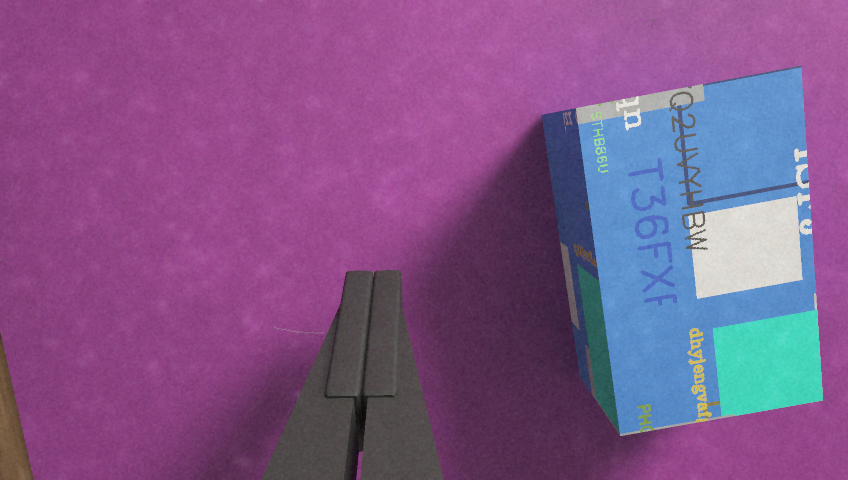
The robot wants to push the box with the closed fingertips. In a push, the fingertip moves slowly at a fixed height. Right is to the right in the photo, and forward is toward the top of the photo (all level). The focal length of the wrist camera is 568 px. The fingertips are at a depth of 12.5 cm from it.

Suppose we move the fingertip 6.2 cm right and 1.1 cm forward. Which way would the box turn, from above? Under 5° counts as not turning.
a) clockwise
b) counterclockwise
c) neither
c

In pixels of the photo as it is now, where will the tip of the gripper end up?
(660, 247)

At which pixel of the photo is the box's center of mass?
(671, 247)

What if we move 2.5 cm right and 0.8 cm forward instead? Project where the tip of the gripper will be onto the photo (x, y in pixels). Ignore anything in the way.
(487, 260)

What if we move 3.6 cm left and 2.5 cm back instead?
(220, 403)

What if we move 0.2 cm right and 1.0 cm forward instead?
(382, 254)
